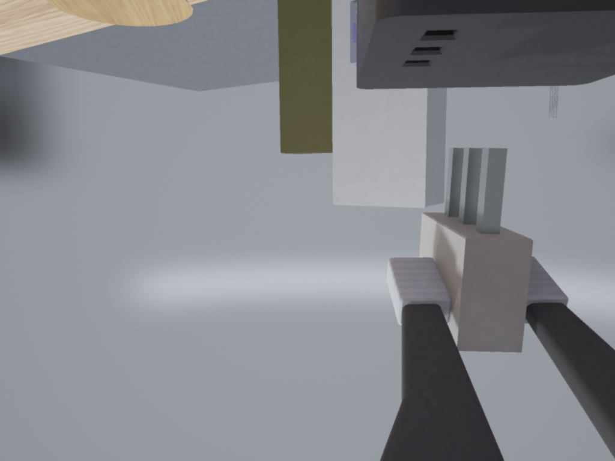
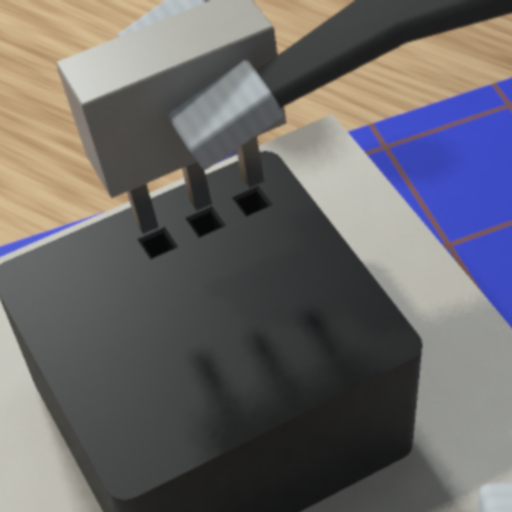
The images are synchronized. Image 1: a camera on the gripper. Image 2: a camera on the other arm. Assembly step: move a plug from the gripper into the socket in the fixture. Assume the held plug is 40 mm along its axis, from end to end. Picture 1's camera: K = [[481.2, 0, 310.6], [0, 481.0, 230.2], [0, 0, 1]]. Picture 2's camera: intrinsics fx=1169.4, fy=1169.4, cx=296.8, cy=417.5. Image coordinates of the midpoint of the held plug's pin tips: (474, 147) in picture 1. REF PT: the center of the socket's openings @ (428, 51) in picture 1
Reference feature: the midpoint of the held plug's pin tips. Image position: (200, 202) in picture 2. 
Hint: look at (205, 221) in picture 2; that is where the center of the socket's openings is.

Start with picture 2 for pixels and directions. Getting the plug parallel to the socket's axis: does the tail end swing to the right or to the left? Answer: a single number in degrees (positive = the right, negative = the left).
3
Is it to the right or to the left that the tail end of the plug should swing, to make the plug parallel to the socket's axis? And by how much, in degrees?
right, 3 deg
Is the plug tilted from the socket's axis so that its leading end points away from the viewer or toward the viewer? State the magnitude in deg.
toward, 1 deg
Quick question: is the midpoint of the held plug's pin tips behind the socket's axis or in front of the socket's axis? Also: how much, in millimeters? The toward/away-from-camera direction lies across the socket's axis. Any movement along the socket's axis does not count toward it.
in front, 12.4 mm
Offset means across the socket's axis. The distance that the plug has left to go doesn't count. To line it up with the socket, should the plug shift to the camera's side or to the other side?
the other side
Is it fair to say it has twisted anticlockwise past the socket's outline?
No
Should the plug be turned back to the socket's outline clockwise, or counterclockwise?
counterclockwise
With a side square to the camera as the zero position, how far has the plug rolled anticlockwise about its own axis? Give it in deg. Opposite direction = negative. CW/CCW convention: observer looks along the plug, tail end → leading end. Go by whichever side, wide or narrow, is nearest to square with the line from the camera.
15
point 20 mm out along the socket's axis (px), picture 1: (426, 147)
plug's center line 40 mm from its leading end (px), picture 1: (460, 318)
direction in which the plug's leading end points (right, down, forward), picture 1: [0.02, -0.99, -0.17]
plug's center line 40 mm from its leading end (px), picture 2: (164, 45)
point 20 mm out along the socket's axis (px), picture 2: (196, 158)
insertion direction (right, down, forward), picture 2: [0.03, 0.53, 0.85]
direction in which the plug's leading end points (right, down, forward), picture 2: [0.09, 0.54, 0.84]
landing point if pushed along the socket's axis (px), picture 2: (210, 264)
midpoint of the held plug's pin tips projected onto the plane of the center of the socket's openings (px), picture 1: (477, 55)
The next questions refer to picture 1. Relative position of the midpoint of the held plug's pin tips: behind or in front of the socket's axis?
behind
